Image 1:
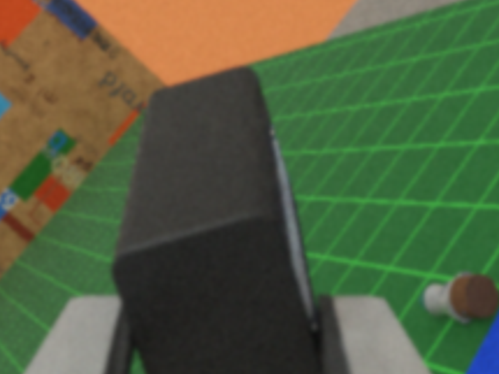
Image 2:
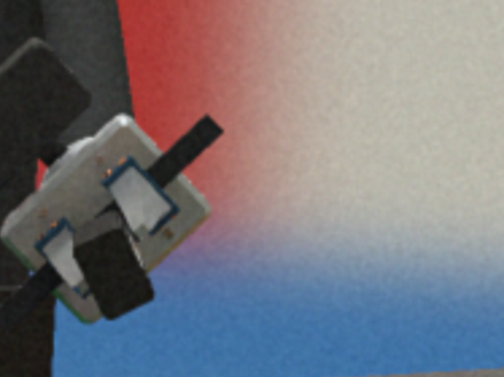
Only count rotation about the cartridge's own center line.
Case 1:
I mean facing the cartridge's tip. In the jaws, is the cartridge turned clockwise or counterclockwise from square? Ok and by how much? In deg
clockwise, 17°
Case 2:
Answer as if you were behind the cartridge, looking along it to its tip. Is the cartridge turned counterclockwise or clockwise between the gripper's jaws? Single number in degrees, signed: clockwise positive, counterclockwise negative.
-17
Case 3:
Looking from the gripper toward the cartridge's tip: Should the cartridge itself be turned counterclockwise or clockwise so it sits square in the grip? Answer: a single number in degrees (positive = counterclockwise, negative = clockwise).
-17
